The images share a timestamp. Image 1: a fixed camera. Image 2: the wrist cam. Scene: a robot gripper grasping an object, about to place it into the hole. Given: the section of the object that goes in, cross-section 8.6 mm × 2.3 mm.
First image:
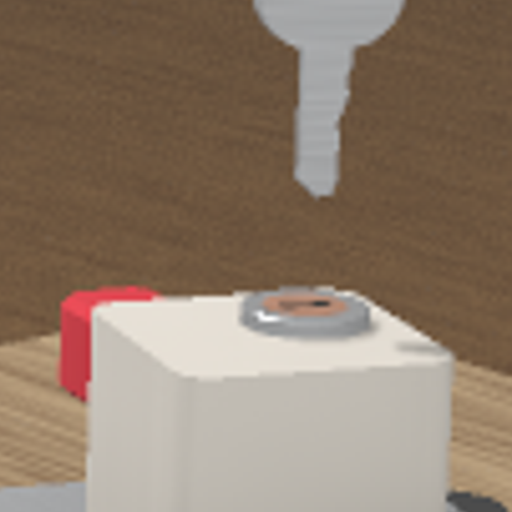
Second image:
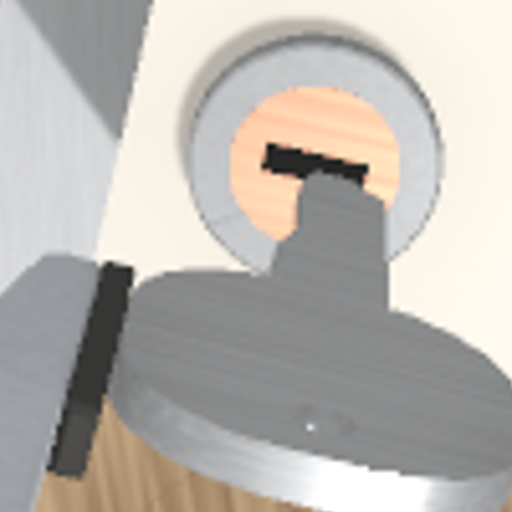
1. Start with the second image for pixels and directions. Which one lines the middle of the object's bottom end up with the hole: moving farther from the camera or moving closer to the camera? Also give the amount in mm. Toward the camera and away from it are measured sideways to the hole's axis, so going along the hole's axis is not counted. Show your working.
The second image: leading end at [329, 188], hole at [314, 167]
The first image: leading end at [320, 195], hole at [305, 305]
Let g be the gap along the axis, d the offset away from the second image's camera, and s the offset to the right in the second image
s ≈ 1.3 mm
In the second image it looks 1.6 mm out along the axis: 0.33 g + 0.95 d - 0.01 s = 1.6
In the first image it looks 18.3 mm out along the axis: 0.97 g + 0.21 d - 0.14 s = 18.3
Solving: g = 20.2 mm, d = -5.3 mm
Final answer: farther, 5.3 mm
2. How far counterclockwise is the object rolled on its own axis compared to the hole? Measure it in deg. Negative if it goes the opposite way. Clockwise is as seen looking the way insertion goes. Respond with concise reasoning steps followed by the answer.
Across its leading end, its midline runs from [313, 184] to [345, 193]
Matched to the hole, that would run from [313, 185] to [345, 192]
So it's rolled about 2° clockwise
Final answer: -2
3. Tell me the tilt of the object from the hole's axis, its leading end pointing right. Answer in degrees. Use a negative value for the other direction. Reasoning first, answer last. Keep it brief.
Leading end at [329, 188]
50 mm back along its center line: [314, 472]
If it were straight, that would be at [314, 472]
The difference has a component of 0.0 px right
At about 17.11 px/mm, that's 0.0 / 17.11 = 0.0 mm
Its rear end leans asin(0.0 / 50) = 0° that way
Final answer: 0
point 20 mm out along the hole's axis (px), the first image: [309, 189]
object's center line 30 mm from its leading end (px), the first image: [328, 19]
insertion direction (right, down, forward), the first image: [-0.04, 0.99, 0.12]
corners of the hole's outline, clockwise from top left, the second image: [267, 141], [369, 165], [362, 193], [259, 170]
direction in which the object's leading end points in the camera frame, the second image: [-0.03, -0.30, 0.95]
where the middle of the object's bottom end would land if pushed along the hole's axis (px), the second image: [333, 109]
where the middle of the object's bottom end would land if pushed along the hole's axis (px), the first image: [315, 313]
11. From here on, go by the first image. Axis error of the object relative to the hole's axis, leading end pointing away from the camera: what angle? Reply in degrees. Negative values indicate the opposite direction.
0
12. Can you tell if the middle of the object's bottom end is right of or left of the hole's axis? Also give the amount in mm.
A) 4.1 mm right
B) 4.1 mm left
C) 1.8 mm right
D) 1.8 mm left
C
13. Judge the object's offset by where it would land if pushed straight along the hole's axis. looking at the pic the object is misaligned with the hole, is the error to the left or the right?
to the right
